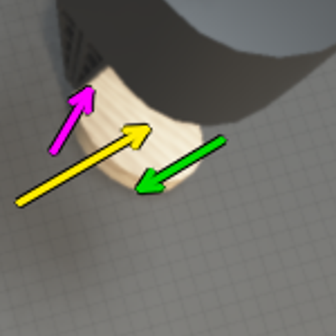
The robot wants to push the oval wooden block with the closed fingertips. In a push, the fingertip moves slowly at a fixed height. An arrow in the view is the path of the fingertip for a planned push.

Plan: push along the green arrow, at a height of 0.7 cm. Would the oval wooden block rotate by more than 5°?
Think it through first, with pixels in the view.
The push goes from [221, 140] to [140, 189].
In the view, it goes mostly left.
The center of mass is at [133, 128]. Projected to the push's height, it's at [130, 132].
The push's line passes below the center of mass.
Pushing left, below the center of mass, turns it clockwise.
Answer: Yes
